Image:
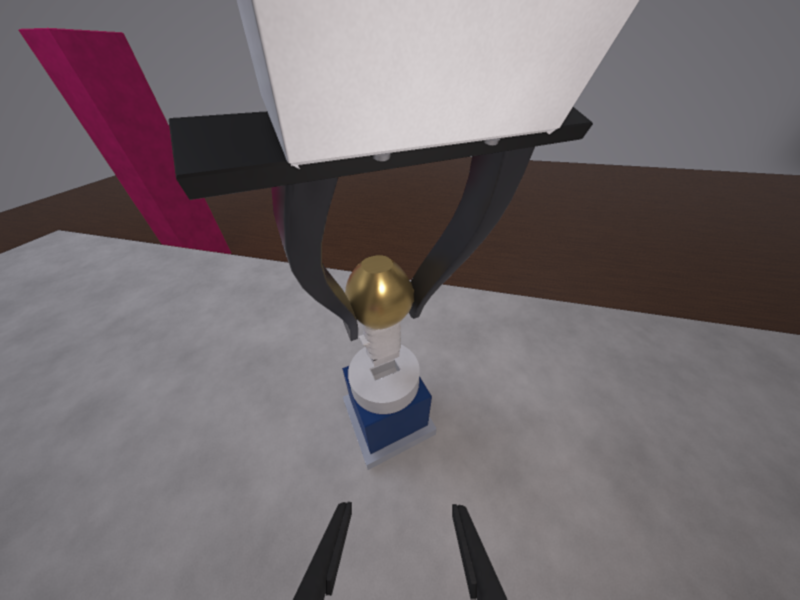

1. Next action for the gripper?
It's lined up and straight, so slide it straight in.
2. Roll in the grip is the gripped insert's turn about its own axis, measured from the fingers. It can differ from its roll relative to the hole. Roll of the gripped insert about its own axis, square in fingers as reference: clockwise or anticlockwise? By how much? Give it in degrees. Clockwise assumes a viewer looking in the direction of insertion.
0°
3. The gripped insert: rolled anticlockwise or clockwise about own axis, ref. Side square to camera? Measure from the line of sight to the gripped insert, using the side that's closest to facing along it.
anticlockwise
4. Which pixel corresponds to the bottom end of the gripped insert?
(384, 356)
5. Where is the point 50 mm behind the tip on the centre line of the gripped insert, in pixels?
(380, 311)
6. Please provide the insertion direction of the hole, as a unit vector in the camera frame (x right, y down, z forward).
[0.01, 0.74, 0.67]
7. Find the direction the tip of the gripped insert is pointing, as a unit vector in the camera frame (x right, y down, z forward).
[0.01, 0.74, 0.67]
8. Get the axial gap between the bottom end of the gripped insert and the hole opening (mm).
17 mm
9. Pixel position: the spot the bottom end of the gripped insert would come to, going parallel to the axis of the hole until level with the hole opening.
(385, 369)
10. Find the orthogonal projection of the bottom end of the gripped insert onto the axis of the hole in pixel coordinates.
(384, 356)
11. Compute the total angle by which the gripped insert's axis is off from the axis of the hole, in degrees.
0°
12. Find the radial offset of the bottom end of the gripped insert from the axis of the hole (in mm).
0 mm
